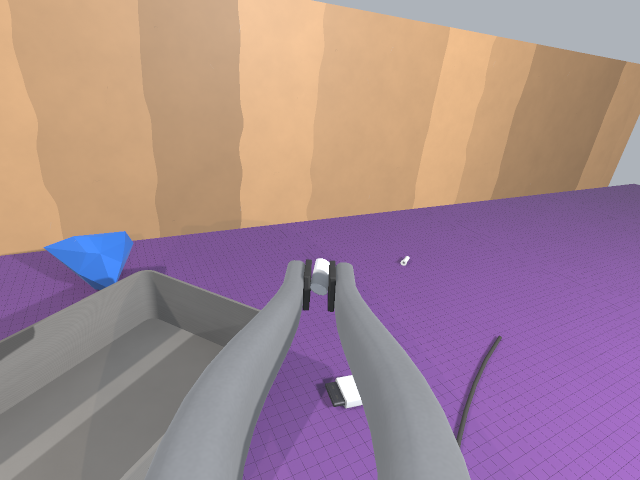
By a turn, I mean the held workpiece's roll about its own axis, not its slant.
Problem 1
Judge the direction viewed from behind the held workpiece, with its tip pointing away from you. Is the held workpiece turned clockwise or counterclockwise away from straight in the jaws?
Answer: Clockwise

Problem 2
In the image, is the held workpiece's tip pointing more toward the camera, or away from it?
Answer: Away

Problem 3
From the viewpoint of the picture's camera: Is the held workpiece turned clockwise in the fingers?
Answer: Yes

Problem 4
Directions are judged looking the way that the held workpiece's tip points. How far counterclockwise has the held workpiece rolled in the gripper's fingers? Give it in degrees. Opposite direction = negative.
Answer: -23.7

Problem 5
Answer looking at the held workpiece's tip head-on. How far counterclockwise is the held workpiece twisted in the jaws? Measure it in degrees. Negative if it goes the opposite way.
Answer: 23.7
